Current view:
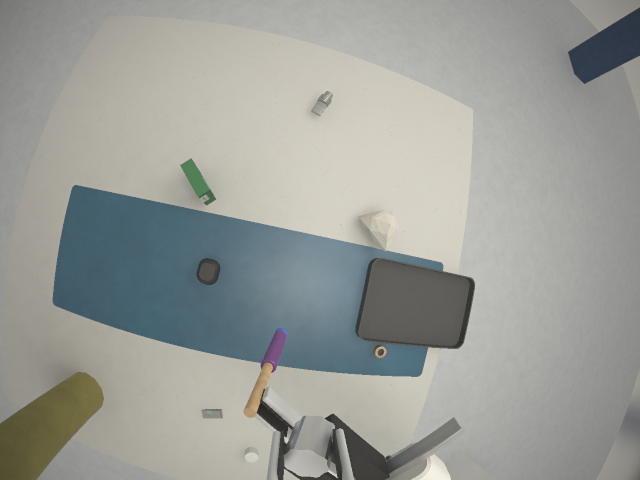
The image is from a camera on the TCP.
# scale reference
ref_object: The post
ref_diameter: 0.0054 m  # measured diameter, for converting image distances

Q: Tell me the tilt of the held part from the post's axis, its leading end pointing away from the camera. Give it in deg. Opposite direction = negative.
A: -6
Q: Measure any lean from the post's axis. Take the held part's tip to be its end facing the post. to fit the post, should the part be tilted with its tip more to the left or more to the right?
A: left
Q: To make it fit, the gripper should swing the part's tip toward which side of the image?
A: Left
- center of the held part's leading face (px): (315, 429)
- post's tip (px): (249, 413)
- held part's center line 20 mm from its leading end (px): (305, 463)
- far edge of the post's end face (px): (248, 417)
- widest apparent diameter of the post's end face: 13 px
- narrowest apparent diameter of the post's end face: 9 px
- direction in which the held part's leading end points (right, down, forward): [0.18, -0.12, 0.98]
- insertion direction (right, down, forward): [0.02, -0.05, 1.00]
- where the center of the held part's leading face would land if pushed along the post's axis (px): (315, 427)
